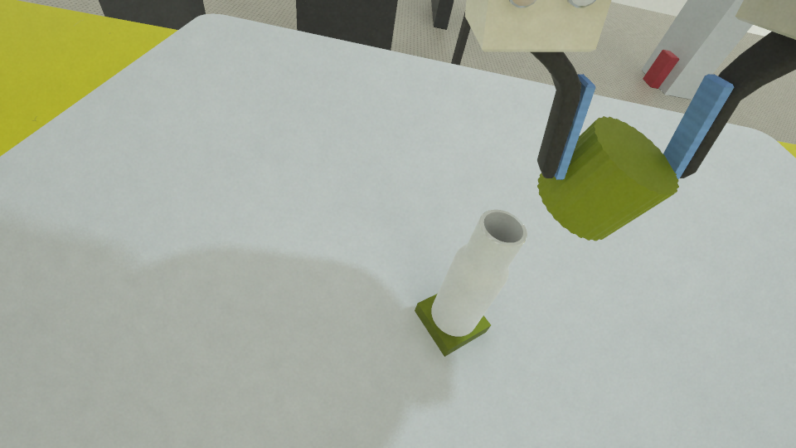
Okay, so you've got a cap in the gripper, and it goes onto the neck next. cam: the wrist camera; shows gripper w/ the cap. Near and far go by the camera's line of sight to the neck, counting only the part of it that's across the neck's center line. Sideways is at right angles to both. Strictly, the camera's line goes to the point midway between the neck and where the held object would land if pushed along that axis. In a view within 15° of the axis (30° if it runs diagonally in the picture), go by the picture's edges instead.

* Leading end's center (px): [574, 202]
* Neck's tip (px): [503, 226]
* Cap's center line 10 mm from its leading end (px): [606, 177]
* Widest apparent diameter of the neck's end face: 51 px
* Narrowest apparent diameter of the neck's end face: 33 px
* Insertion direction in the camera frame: [-0.18, 0.67, 0.72]
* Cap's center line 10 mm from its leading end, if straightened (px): [596, 171]
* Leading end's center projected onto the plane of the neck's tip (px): [541, 247]

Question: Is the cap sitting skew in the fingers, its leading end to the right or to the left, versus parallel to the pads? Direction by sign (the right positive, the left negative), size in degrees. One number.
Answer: -22

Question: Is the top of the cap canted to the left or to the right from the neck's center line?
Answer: Right
